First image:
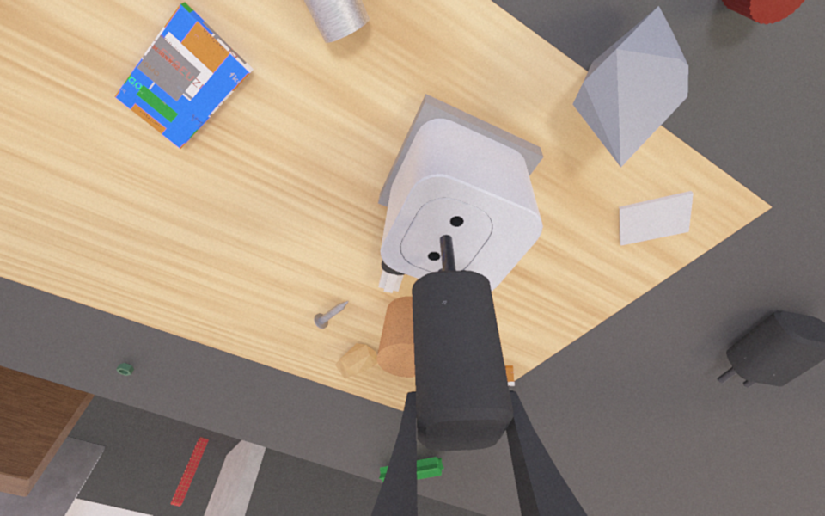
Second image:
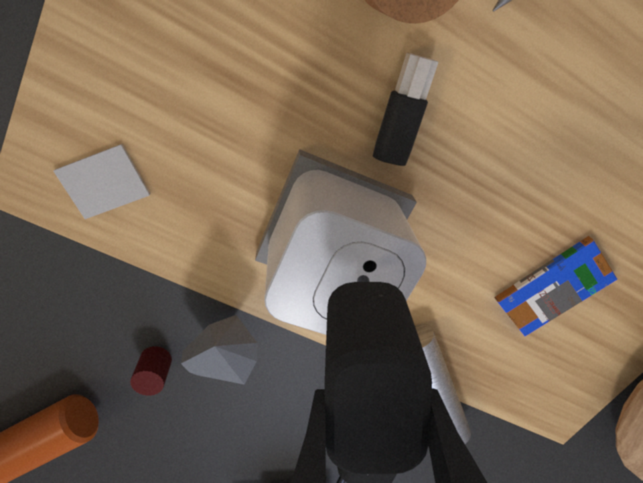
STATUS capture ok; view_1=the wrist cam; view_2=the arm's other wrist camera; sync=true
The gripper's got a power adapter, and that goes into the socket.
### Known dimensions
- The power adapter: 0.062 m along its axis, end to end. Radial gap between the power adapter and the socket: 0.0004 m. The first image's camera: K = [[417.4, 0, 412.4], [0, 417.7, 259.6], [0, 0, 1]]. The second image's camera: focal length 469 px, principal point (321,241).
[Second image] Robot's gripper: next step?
Swing the power adapter's back end 3° to the right and 11° away from the viewer, pivoting on its leading end. Twist it 24° clockwise, as seen from its back end. Move the power adapter 1.3 mm toward the viewer. Then push it straight in.
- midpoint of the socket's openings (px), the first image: (445,239)
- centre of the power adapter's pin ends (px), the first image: (444,254)
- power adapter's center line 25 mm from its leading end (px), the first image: (450,316)
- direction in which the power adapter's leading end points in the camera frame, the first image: [-0.04, -0.80, 0.61]
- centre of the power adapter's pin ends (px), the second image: (362,305)
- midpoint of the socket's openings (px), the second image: (358,287)
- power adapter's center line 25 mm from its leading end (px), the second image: (367,340)
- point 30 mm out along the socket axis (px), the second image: (371,338)
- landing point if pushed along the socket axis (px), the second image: (359,289)
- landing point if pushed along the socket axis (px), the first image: (444,236)
